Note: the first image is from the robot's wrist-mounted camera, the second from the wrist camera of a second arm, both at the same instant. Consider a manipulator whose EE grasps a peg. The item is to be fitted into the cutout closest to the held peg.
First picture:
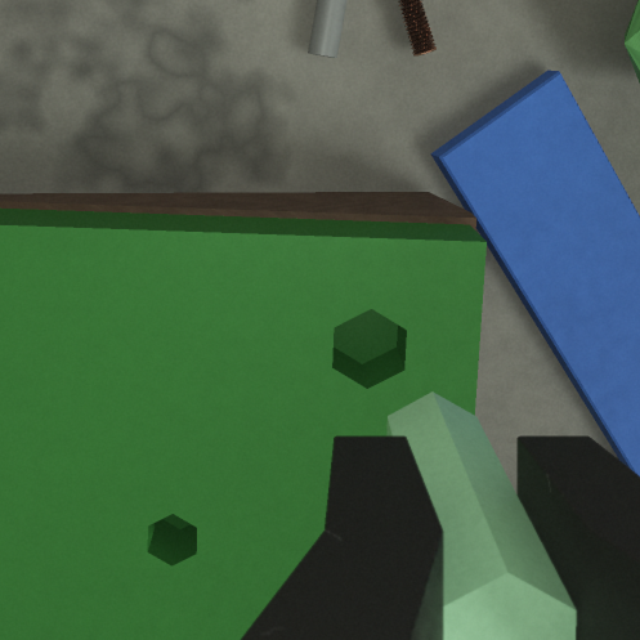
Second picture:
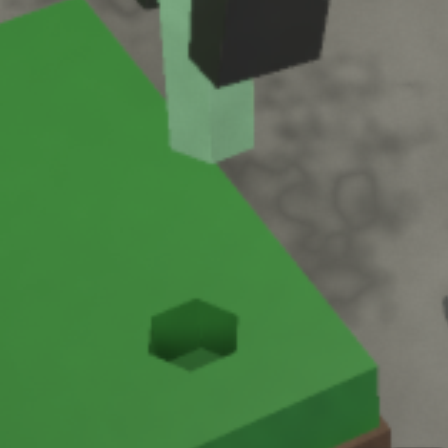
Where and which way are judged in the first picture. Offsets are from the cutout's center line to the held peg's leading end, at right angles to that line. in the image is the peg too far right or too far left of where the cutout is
too far right

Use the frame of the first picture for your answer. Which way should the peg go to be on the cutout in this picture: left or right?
left

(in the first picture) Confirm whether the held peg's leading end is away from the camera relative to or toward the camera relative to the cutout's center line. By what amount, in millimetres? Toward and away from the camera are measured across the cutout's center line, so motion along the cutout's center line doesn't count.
Toward, 3 mm

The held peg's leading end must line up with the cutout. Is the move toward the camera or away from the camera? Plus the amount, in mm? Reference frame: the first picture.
Away, 3 mm

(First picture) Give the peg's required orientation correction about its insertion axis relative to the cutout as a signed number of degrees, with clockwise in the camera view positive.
2.0°

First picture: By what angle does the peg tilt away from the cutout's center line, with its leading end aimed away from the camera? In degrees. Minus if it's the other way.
1.4
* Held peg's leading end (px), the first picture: (431, 441)
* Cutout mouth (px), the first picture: (369, 349)
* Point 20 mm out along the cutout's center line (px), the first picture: (380, 394)
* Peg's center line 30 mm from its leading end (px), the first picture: (483, 586)
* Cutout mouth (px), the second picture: (193, 334)
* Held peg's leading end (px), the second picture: (213, 132)
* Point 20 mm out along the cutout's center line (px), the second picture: (184, 246)
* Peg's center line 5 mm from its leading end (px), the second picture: (211, 106)
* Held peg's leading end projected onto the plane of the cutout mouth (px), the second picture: (230, 338)
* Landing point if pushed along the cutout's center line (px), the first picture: (391, 326)

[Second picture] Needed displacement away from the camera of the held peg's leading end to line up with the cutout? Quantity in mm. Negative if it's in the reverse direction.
2
